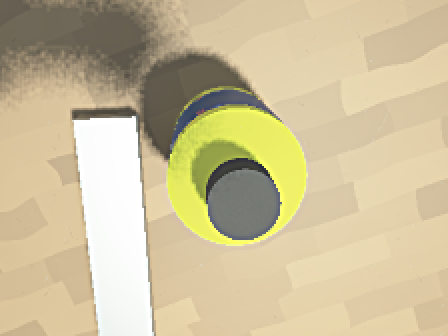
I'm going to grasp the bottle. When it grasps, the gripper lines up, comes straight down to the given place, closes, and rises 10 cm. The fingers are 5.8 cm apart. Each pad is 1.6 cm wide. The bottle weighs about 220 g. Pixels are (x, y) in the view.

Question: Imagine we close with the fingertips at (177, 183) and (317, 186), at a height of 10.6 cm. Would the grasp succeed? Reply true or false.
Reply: true
